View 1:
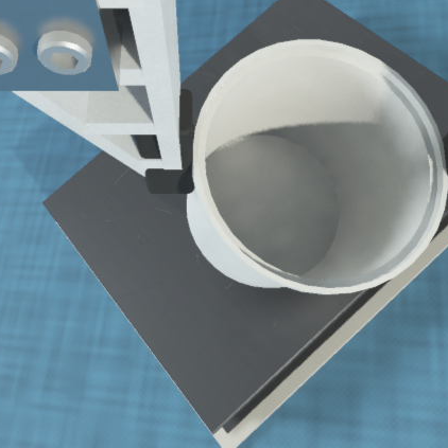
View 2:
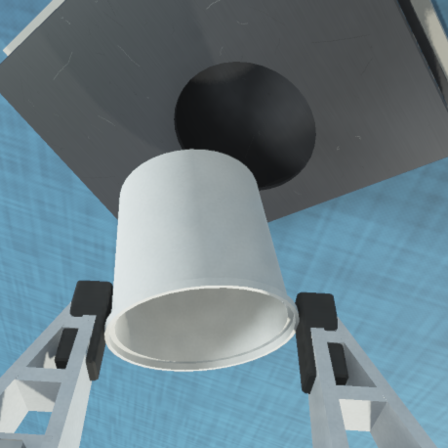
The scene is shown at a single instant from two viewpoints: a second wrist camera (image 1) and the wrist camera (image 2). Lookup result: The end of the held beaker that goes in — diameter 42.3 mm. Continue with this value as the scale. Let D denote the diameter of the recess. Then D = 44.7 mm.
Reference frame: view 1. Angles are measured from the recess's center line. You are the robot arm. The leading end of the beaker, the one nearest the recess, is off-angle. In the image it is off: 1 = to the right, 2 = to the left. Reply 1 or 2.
2
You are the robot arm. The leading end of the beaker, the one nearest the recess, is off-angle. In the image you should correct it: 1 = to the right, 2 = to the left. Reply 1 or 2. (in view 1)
1
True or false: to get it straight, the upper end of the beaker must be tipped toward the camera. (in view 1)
False
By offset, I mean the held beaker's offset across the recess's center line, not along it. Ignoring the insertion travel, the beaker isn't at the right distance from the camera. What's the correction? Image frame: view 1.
Move it farther from the camera.
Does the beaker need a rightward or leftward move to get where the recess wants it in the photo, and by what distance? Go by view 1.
Rightward, 13.7 mm
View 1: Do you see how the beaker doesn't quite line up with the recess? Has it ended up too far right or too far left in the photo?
It's ended up too far left.
